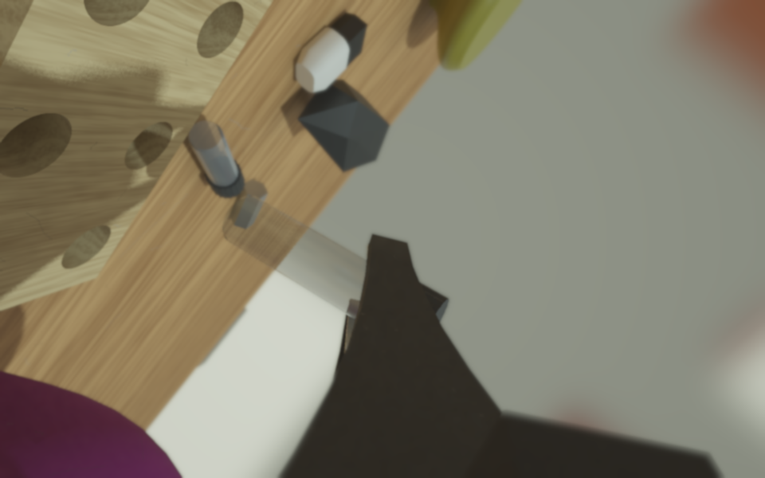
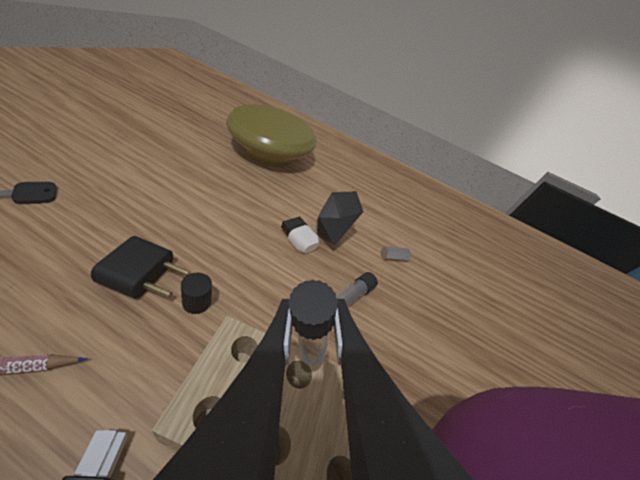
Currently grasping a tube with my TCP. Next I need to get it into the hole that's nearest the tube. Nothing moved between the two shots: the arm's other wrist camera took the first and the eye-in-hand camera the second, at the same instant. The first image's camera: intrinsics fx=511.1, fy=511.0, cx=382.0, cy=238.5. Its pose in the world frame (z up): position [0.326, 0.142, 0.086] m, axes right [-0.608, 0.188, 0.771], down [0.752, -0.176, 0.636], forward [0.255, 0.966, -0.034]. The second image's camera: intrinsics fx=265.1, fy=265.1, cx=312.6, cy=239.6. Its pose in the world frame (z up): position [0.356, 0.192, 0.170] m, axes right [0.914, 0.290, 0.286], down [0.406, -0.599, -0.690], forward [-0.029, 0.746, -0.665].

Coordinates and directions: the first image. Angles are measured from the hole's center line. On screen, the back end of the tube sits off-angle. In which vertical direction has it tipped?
Up
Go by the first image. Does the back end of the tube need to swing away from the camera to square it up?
Yes
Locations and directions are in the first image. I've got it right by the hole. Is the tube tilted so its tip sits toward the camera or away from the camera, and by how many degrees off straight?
Tip away from the camera, 16°
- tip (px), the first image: (239, 217)
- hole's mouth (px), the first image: (149, 146)
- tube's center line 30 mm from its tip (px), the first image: (343, 279)
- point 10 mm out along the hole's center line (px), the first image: (181, 172)
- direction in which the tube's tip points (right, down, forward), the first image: [-0.84, -0.46, 0.28]
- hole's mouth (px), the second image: (299, 374)
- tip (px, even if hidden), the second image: (313, 352)
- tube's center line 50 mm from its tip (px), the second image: (313, 303)
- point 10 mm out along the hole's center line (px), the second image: (304, 367)
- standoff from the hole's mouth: 0.0273 m
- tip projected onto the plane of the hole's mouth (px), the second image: (298, 373)
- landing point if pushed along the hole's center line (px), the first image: (151, 144)
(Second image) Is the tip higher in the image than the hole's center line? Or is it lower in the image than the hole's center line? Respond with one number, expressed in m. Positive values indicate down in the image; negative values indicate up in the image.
-0.0004
